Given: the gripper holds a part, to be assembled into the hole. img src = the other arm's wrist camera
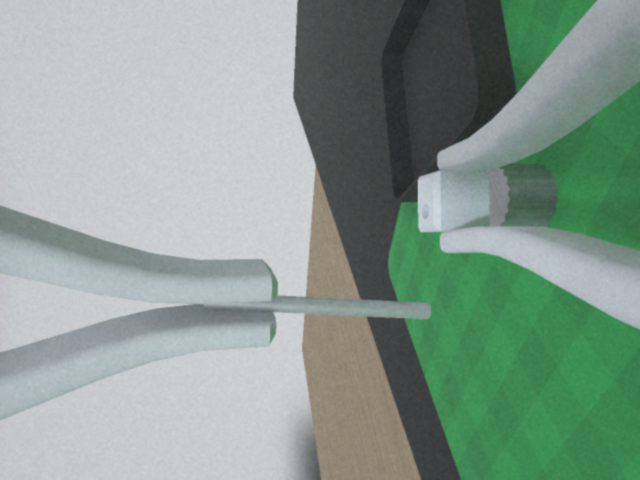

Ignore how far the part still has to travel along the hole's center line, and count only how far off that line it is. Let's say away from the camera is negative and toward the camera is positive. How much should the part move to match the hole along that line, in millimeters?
-14.4 mm
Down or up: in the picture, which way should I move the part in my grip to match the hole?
up
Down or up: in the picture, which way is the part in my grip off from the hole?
down
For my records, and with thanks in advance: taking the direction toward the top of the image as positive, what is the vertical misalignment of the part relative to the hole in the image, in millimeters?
-29.7 mm
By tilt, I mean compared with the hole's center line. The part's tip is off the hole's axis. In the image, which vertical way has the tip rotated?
Down
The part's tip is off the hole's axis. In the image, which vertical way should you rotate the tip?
Up
